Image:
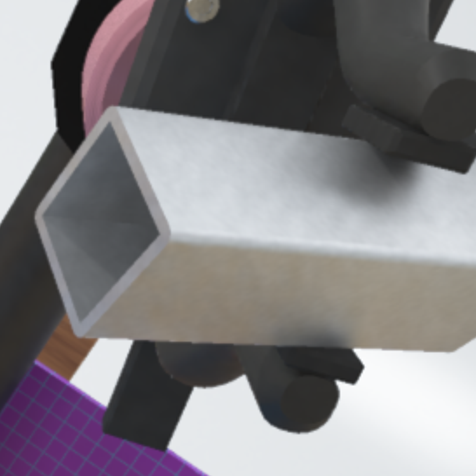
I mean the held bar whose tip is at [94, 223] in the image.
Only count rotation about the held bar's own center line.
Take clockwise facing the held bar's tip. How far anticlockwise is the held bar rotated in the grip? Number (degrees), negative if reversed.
-29
